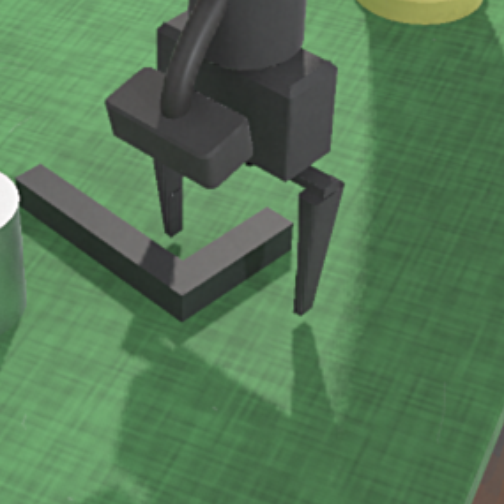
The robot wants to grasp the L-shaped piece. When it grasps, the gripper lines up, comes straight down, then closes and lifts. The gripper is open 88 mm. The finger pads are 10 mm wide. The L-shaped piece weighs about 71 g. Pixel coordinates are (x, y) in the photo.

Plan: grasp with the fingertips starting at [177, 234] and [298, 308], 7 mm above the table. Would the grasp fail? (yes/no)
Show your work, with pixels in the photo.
Way in: clear.
The fingers overlap it by 13 mm from their tips.
Width at the pads: 20 mm
Once gripped, the pads press on it head-on.
Weight: about 71 g
Center of mass: [149, 244], 46 mm horizontally from the middle of where it's gripped
The pads can hold that.
Answer: no
